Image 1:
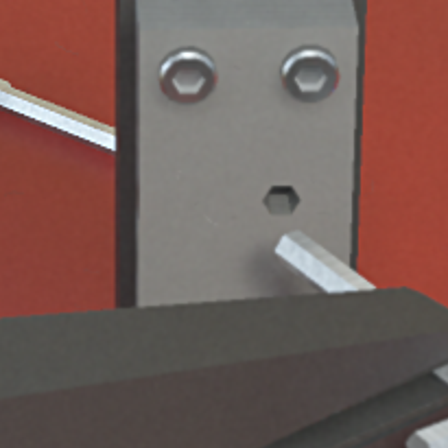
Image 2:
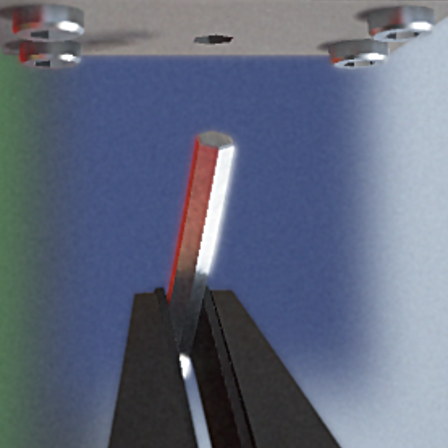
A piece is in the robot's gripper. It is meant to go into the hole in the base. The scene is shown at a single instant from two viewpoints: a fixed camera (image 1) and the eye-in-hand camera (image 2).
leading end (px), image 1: x=288, y=245
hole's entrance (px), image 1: x=281, y=200
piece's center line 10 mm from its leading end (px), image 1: x=343, y=287
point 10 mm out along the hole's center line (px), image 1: x=288, y=243
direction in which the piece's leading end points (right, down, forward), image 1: [-0.62, -0.41, 0.67]
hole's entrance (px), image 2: x=213, y=39
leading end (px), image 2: x=215, y=138
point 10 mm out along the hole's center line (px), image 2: x=215, y=134
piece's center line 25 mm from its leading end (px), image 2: x=178, y=326
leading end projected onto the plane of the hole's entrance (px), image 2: x=212, y=39
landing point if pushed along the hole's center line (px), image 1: x=280, y=200
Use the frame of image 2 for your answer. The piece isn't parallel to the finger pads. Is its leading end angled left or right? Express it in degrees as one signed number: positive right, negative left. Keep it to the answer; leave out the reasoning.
3
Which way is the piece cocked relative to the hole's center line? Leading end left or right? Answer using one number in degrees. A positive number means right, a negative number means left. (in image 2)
10
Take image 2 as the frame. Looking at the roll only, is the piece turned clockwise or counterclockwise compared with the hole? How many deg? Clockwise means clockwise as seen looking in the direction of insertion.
clockwise, 5°
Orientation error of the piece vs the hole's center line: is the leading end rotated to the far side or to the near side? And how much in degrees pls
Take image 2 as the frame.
near side, 33°
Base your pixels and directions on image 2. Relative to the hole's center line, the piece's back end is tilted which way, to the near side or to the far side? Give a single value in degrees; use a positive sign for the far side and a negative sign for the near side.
33
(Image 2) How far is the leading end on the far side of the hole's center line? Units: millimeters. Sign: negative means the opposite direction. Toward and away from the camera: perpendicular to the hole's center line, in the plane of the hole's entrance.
-0.1
